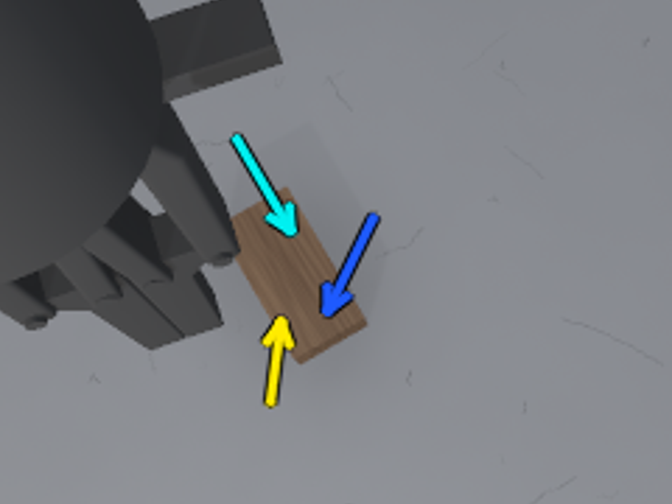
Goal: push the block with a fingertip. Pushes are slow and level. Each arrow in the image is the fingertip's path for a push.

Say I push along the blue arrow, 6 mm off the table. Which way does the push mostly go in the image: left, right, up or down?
down

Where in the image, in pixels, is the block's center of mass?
(293, 276)

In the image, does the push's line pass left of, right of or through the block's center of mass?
Right of it

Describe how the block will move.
It slides, and turns clockwise by about 30° (seen from above).
